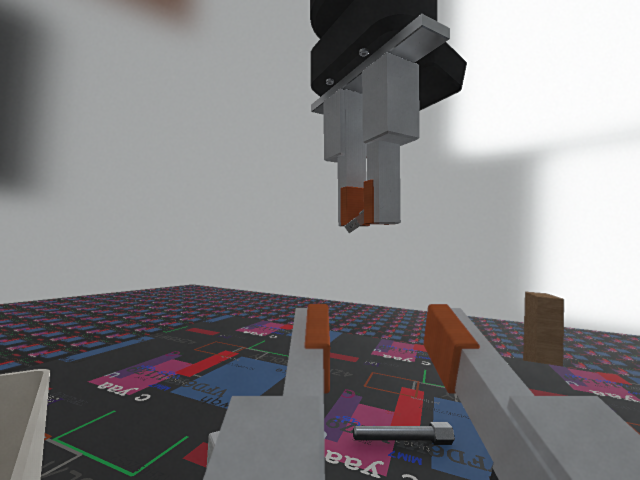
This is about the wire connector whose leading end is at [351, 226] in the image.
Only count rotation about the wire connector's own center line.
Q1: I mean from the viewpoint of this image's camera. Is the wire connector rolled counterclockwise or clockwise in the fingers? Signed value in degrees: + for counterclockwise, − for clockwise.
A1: 18
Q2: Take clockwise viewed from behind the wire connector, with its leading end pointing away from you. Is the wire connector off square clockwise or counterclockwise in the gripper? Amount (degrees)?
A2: Clockwise, 18°
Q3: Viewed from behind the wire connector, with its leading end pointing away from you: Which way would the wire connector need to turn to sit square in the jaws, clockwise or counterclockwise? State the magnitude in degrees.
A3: Counterclockwise, 18°
